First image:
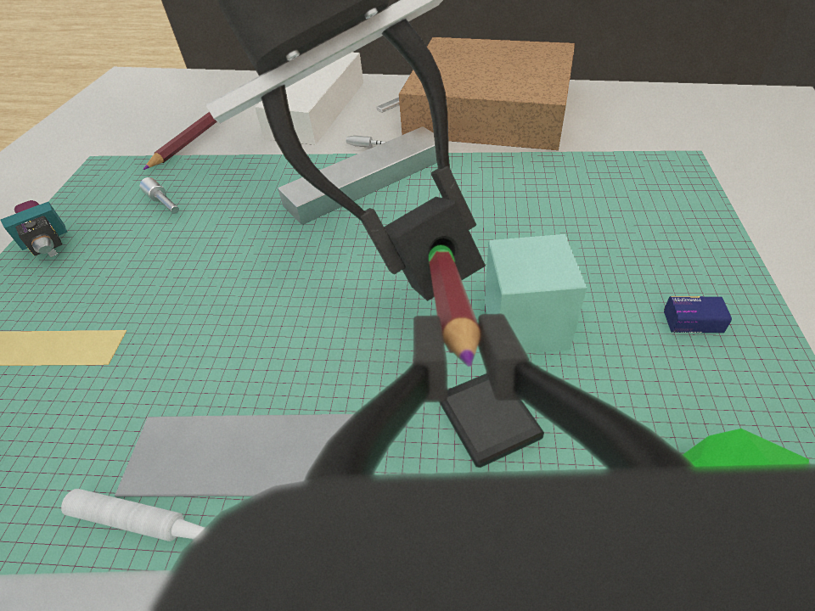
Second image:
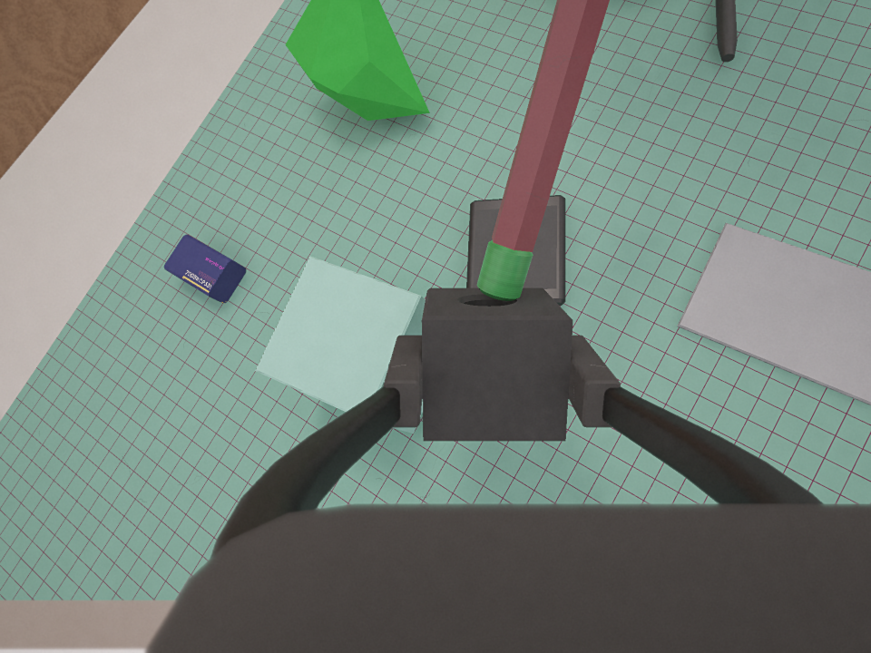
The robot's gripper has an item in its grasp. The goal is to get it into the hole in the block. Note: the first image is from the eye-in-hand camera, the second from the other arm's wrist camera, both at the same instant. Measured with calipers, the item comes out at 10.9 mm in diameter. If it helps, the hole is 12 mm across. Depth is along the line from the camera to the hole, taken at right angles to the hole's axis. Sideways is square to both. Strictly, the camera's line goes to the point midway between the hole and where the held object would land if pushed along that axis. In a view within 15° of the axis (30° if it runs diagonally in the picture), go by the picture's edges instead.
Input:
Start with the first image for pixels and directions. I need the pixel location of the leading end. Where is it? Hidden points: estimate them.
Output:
[440, 257]
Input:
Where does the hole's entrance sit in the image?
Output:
[443, 251]
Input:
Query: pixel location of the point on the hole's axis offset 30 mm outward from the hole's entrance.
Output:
[467, 264]
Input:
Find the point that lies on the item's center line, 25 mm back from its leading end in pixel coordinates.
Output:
[443, 268]
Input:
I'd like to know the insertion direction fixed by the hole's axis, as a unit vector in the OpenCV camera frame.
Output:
[-0.27, -0.28, 0.92]
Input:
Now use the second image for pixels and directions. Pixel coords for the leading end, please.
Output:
[497, 293]
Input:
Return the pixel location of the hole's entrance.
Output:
[487, 300]
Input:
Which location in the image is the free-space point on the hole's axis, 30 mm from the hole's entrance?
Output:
[489, 171]
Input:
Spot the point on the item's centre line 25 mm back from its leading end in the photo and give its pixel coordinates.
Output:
[527, 191]
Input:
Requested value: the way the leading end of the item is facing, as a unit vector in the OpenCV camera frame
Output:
[-0.23, 0.90, 0.37]
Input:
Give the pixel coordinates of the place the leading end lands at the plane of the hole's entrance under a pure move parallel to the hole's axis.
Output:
[497, 299]
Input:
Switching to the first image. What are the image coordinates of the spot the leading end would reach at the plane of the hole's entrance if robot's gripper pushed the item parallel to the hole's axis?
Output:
[439, 256]
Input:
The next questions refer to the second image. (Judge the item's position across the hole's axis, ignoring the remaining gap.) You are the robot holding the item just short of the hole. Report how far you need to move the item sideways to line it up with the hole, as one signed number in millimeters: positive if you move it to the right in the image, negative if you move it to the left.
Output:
-2.5 mm
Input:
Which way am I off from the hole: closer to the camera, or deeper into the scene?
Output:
Deeper into the scene.
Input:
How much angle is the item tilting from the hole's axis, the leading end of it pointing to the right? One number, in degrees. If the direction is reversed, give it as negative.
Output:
-14
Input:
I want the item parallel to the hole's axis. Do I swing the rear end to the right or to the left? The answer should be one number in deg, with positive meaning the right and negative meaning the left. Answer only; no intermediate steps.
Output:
-14
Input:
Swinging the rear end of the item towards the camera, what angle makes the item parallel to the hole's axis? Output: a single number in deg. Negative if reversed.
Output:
-6
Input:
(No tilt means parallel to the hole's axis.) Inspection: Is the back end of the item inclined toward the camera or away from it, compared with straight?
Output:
The back end is inclined 6° toward the camera.
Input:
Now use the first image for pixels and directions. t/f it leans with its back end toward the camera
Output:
true
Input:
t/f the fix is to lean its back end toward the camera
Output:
false
